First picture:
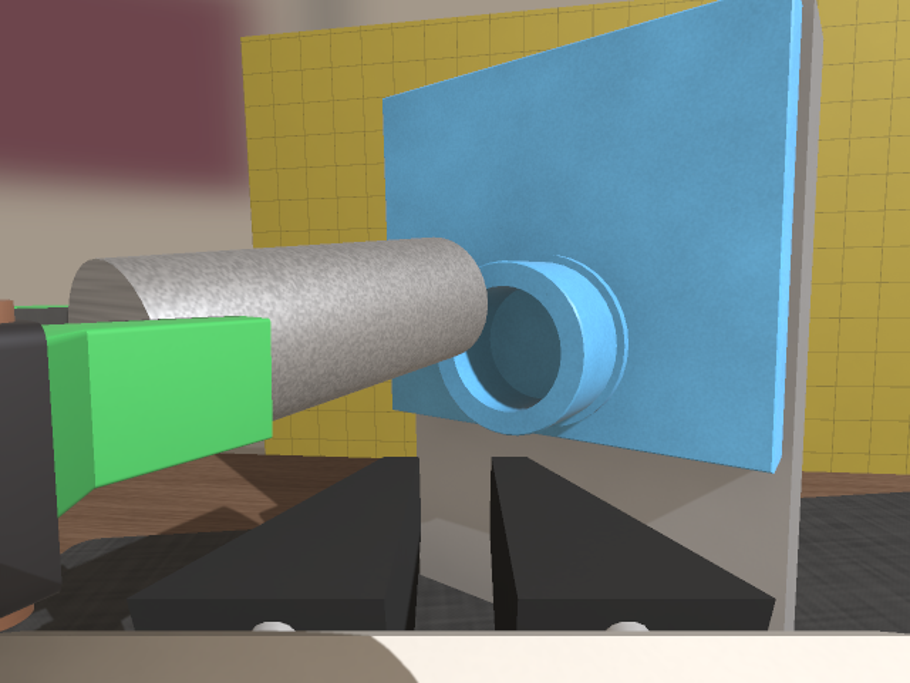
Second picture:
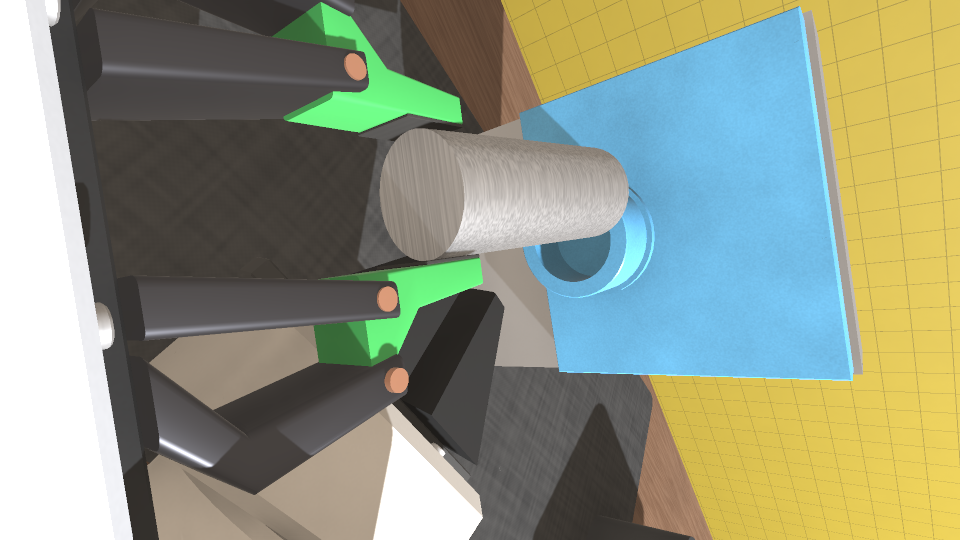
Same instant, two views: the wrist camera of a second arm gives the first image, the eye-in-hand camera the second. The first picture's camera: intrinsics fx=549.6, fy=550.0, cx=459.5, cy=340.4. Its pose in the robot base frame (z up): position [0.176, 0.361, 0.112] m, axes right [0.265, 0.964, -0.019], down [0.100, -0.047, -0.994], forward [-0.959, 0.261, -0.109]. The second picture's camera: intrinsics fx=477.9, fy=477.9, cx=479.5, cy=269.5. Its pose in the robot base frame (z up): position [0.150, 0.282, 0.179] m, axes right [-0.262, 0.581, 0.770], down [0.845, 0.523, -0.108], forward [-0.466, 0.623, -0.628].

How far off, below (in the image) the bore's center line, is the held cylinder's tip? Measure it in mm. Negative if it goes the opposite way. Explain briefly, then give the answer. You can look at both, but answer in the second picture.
Leading end at [587, 193], bore at [570, 240]
Gap along the axis ≈ 6.9 mm
Pushed straight in, it lands at [596, 193]
Its miss has a component of 45.4 px up in the image
Scale that way ≈ 2.77 px/mm
Offset = 45.4 / 2.77 = 16.4 mm
=> -16.4
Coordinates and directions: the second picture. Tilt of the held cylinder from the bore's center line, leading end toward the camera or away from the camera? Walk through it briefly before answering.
If it were straight, the held cylinder would be seen about 26° from end-on
It's seen about 31° from end-on
Its back end leans 31 - 26 = 5° away from the camera, so its leading end points toward the camera
=> Toward
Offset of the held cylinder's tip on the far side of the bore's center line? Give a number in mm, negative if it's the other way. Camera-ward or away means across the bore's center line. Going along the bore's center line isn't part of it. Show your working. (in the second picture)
The second picture: leading end at [587, 193], bore at [570, 240]
The first picture: leading end at [437, 298], bore at [503, 349]
Let g be the gap along the axis, d the offset away from the second picture's camera, and s the offset downward in the second picture
s ≈ -16.4 mm
In the second picture it looks -7.7 mm out along the axis: 0.47 g + 0.88 d + 0.09 s = -7.7
In the first picture it looks -15.8 mm across the axis (down is positive): 0.94 d + 0.35 s = -15.8
Solving: g = 6.8 mm, d = -10.7 mm
=> -10.7
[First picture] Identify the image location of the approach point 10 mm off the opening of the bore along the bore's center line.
[480, 354]
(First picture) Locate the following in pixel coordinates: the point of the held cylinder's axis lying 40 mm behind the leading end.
[308, 325]
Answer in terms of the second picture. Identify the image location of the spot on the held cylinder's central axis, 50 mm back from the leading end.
[489, 194]
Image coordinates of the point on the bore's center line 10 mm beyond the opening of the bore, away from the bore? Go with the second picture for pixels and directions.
[557, 242]
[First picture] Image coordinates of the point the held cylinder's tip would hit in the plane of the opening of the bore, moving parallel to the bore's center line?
[453, 297]
